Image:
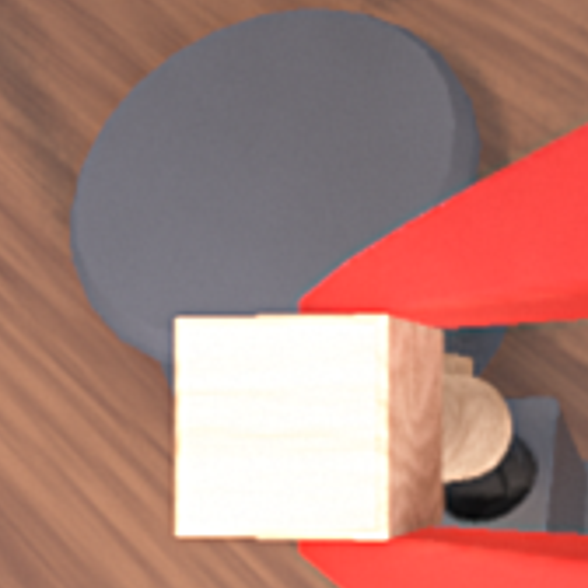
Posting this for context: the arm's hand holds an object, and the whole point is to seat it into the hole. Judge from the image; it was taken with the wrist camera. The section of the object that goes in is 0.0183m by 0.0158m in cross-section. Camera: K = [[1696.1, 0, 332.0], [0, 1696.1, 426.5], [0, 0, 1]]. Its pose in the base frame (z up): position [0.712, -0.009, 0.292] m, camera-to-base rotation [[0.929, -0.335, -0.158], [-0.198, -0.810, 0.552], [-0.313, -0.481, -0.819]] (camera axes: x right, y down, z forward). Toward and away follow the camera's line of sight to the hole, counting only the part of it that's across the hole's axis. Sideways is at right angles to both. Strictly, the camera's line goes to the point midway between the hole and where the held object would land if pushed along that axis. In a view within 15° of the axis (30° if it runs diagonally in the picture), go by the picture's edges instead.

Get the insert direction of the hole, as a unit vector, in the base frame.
[0.00, 0.00, -1.00]
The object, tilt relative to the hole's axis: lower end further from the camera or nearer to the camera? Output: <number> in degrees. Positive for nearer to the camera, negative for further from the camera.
-28
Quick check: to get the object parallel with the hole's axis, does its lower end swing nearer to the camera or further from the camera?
nearer
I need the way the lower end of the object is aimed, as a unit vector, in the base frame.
[0.09, 0.48, -0.87]
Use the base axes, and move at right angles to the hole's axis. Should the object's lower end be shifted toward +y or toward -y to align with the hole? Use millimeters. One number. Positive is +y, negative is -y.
-4.1
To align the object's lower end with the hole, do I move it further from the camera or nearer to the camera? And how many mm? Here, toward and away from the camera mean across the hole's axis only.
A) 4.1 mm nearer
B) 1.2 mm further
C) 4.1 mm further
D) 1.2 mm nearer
A
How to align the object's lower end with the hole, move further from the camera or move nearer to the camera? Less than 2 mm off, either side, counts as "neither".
nearer
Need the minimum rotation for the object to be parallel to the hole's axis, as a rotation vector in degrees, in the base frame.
[-29, 6, 0]
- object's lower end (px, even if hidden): (460, 426)
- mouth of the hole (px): (481, 472)
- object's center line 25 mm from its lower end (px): (426, 426)
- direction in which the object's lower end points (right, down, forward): [0.27, 0.00, 0.96]
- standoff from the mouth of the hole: 7.9 mm
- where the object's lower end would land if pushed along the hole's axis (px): (473, 451)
